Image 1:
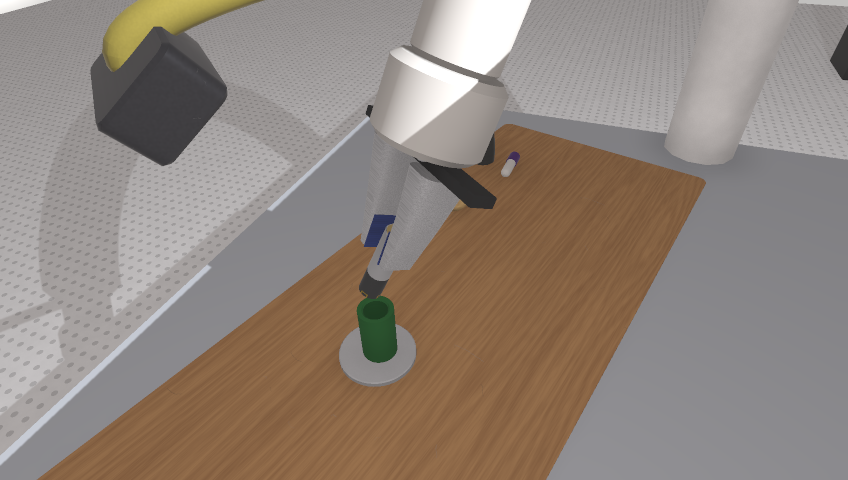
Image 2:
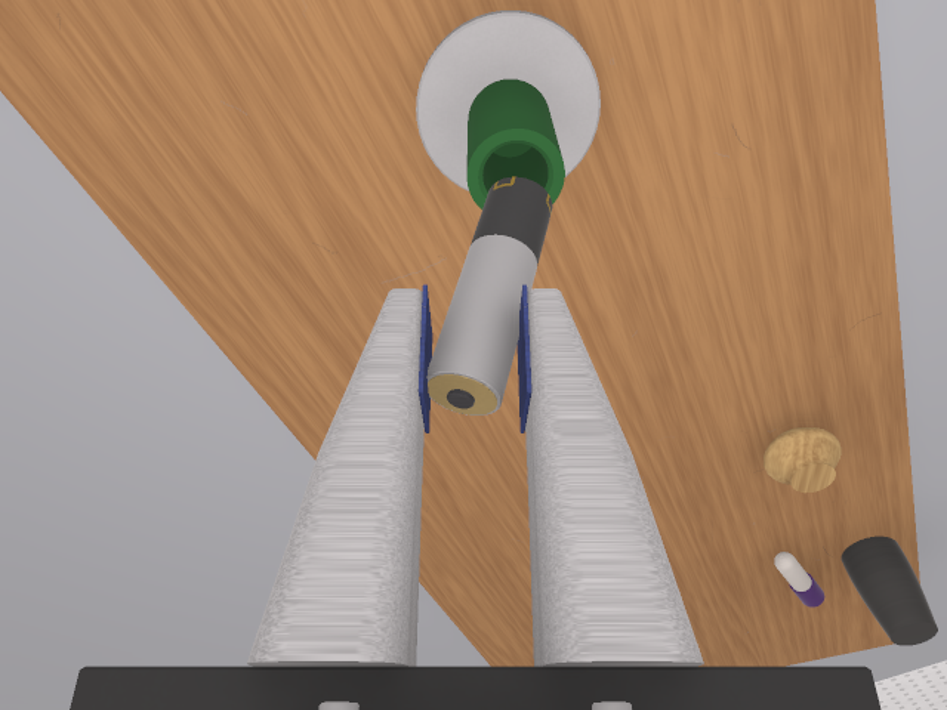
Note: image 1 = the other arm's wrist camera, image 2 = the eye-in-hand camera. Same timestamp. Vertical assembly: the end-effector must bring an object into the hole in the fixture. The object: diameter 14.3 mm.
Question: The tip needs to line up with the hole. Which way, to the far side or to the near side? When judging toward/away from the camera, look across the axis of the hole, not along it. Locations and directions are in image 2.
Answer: Far side
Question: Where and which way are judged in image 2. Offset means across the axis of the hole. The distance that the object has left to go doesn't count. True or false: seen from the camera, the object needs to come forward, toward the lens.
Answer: False
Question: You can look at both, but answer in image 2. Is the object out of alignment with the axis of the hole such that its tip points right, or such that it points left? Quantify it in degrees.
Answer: 16.8° right
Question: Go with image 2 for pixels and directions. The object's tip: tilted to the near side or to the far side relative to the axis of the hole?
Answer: Near side
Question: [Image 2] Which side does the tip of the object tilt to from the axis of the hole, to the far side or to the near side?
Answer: Near side
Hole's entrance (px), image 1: (375, 308)
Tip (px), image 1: (370, 289)
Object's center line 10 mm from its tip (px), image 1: (375, 279)
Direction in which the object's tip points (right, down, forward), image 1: [-0.37, 0.68, 0.63]
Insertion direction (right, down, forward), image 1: [0.02, 0.77, 0.63]
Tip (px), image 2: (520, 201)
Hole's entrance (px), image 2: (515, 177)
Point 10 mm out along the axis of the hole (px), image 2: (518, 195)
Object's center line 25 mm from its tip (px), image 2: (493, 289)
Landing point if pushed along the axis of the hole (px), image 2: (516, 169)
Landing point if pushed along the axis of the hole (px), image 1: (372, 310)
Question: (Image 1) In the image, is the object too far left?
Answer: Yes
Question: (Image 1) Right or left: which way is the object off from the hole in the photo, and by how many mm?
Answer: Left, 1.8 mm
